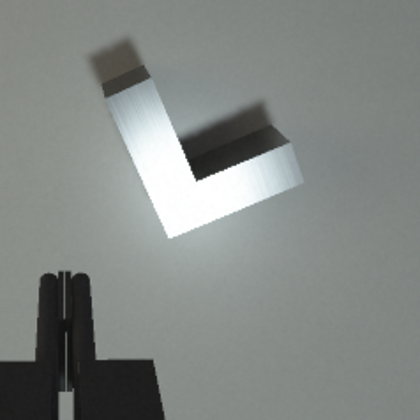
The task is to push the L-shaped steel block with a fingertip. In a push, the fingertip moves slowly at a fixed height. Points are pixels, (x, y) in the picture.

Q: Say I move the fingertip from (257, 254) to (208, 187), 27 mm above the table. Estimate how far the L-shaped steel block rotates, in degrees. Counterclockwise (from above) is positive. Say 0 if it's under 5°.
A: 0
